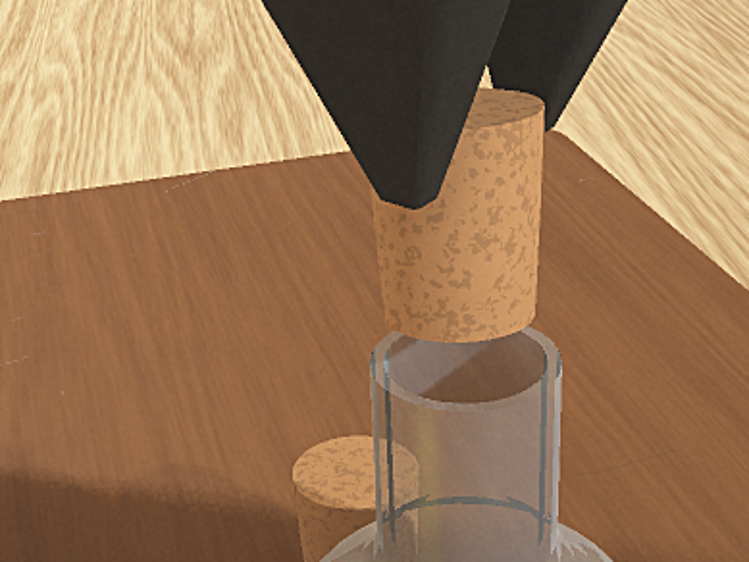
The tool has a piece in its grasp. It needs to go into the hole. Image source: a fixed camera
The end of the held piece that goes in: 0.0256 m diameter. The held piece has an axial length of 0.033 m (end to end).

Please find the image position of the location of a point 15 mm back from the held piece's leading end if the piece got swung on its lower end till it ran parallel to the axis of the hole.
x=458, y=227
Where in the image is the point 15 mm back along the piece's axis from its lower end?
x=456, y=223
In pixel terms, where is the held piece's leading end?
x=459, y=313
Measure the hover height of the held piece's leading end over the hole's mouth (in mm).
9.3
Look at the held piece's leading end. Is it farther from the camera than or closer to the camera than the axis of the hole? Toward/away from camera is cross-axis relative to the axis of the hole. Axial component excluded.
closer
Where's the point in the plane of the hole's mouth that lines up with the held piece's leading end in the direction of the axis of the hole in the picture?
x=460, y=363
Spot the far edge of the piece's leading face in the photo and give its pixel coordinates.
x=459, y=287
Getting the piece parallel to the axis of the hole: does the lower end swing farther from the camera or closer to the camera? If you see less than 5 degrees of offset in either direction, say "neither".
farther
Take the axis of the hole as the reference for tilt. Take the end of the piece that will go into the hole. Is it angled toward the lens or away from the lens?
Toward the lens
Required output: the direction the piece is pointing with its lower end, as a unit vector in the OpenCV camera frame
[0.06, 0.94, 0.34]
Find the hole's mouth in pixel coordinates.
x=465, y=360
